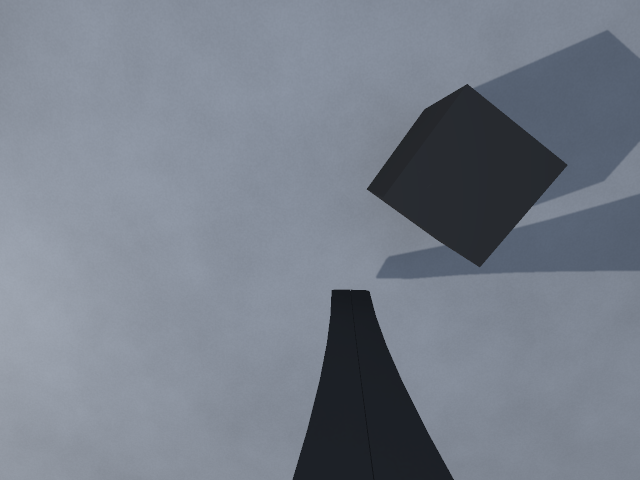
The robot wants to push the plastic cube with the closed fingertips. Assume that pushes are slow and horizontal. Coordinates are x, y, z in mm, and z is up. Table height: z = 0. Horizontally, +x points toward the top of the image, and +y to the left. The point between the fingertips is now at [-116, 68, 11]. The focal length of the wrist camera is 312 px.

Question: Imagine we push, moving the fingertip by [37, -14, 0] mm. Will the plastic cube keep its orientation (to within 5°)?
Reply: No.

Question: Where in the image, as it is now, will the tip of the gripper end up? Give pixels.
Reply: [393, 194]

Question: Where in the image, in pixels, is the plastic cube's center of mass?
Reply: [448, 179]

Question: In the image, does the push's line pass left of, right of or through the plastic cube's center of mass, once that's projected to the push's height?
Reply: Left of it

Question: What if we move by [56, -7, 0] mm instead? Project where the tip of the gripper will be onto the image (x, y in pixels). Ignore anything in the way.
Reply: [375, 136]

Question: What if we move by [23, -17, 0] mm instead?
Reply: [398, 233]

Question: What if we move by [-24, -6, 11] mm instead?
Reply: [366, 370]

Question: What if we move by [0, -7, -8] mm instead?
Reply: [365, 287]

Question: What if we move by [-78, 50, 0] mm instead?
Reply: [228, 466]
